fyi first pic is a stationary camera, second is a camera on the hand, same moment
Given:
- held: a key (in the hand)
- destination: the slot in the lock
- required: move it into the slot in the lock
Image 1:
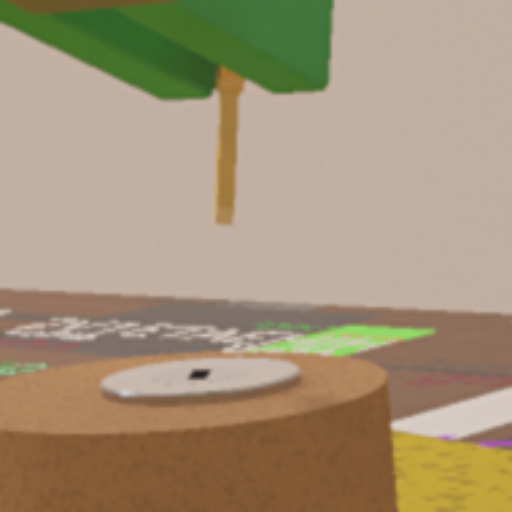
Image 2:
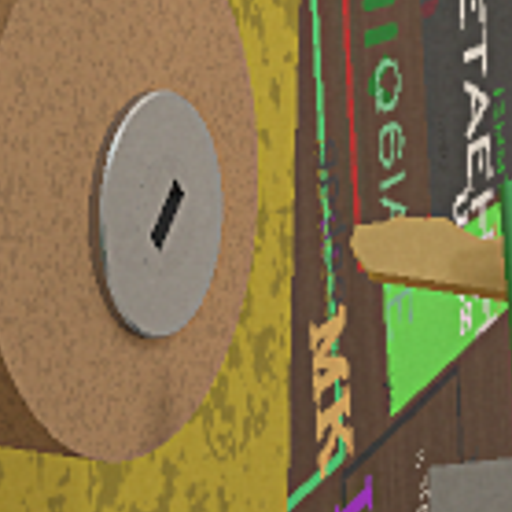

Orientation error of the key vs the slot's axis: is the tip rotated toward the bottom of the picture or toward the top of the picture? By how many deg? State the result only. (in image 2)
6° up
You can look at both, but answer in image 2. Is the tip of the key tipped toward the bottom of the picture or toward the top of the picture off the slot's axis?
Up
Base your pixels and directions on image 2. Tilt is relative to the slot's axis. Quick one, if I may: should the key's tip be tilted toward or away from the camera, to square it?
Away
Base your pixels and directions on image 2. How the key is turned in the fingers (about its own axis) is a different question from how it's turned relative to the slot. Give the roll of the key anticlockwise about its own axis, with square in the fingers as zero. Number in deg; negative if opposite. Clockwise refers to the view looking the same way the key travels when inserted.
30
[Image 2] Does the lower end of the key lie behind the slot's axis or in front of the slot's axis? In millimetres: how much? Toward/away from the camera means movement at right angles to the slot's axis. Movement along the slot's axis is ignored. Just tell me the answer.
5.2 mm behind
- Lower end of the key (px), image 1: [223, 223]
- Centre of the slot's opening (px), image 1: [199, 374]
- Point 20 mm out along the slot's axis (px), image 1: [188, 242]
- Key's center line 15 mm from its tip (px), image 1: [227, 123]
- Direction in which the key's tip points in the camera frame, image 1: [-0.02, 0.99, 0.12]
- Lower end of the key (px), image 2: [355, 240]
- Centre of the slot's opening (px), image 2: [167, 215]
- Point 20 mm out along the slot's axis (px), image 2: [319, 221]
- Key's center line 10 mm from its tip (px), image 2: [436, 252]
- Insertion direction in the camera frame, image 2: [-0.94, 0.03, 0.34]
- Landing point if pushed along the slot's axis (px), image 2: [186, 232]
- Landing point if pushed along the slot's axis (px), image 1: [235, 370]
